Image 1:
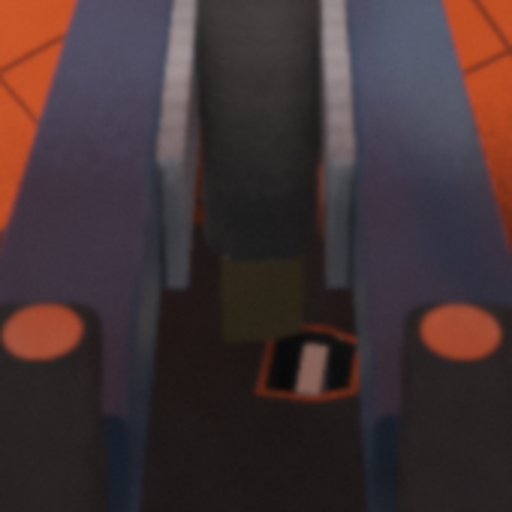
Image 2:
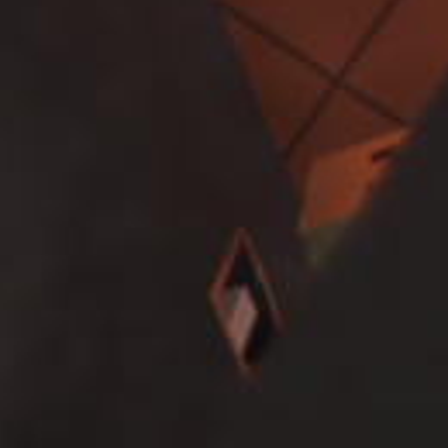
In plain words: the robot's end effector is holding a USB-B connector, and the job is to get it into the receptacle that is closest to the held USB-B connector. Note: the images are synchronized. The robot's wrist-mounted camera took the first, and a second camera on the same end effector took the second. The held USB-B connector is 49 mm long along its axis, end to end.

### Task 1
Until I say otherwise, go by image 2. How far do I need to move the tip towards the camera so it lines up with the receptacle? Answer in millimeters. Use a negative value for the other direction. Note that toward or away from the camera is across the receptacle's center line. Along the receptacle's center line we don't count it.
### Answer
-4

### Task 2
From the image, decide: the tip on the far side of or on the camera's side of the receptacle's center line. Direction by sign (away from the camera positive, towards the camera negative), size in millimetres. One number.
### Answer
-4

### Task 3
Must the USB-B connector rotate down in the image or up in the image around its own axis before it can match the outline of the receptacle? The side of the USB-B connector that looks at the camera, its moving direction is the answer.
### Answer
up

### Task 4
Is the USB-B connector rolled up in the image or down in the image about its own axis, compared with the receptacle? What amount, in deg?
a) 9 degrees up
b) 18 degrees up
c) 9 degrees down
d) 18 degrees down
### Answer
c
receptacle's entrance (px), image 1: [312, 362]
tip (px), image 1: [263, 312]
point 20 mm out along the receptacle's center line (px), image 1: [313, 197]
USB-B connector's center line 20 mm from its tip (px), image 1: [260, 140]
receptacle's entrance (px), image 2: [252, 319]
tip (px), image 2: [323, 241]
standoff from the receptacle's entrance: 7 mm
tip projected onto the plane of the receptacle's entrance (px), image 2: [221, 275]
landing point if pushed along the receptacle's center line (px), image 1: [263, 371]
